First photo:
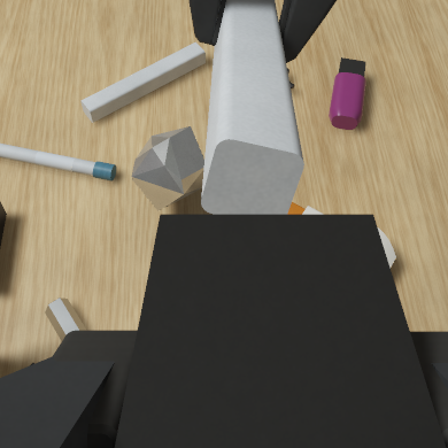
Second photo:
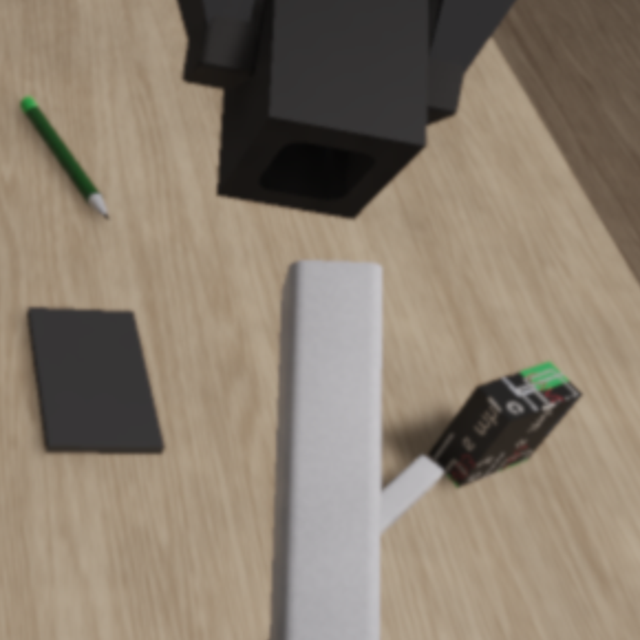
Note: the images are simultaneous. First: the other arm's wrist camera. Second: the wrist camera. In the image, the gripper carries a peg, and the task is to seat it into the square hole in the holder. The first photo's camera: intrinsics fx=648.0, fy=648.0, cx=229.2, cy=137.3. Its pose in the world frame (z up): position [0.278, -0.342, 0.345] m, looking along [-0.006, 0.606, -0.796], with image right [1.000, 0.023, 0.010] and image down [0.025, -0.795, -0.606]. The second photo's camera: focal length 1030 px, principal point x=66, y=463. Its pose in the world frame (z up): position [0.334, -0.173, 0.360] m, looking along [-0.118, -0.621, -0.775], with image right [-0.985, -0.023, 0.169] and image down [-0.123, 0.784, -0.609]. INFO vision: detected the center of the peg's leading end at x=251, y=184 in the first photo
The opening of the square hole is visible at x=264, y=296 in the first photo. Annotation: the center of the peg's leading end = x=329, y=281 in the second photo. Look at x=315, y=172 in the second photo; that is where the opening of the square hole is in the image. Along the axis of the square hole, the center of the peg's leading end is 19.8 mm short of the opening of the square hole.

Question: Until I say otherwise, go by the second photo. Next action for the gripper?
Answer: Turn the peg 15° clockwise, as seen from its rear end. Shift the peg 3 mm left and 3 mm away from the camera. Then push it straight in.
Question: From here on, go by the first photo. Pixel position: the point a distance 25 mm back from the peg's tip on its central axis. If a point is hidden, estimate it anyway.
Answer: x=248, y=109
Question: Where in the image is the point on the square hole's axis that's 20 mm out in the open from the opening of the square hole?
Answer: x=260, y=205
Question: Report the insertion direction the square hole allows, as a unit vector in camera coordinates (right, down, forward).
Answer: [-0.02, 0.47, -0.88]
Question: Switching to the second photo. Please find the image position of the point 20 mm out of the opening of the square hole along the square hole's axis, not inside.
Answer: x=310, y=290
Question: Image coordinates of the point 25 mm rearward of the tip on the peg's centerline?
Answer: x=326, y=442
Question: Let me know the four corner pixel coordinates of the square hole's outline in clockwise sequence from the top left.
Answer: x=287, y=138, x=382, y=156, x=339, y=202, x=252, y=187
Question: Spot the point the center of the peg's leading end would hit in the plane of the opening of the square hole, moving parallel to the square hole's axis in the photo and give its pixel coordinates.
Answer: x=333, y=161
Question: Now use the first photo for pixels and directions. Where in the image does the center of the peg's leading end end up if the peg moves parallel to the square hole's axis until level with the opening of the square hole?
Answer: x=253, y=271
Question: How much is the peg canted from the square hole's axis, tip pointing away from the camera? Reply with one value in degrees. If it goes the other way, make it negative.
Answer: 1
